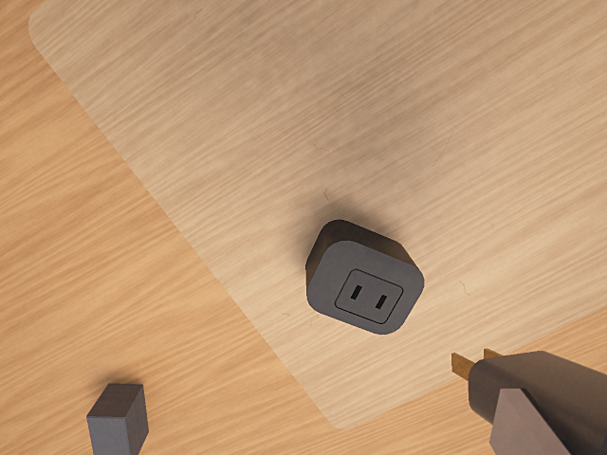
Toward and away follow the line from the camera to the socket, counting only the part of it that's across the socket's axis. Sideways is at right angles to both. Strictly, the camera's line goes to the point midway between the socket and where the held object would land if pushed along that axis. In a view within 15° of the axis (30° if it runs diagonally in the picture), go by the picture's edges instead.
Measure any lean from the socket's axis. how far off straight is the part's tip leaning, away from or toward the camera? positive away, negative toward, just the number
+9°
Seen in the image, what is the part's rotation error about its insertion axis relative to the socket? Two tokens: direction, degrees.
anticlockwise 23
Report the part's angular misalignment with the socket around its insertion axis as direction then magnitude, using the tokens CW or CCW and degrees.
CCW 23
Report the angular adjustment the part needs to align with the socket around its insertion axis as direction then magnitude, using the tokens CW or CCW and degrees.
CW 23
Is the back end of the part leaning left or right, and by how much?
Right, 20°
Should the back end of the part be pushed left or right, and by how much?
Left, 20°
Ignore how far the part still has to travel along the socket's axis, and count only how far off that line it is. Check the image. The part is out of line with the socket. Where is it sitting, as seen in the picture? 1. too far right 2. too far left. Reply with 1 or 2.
1
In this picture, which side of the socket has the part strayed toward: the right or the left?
It has strayed toward the right.
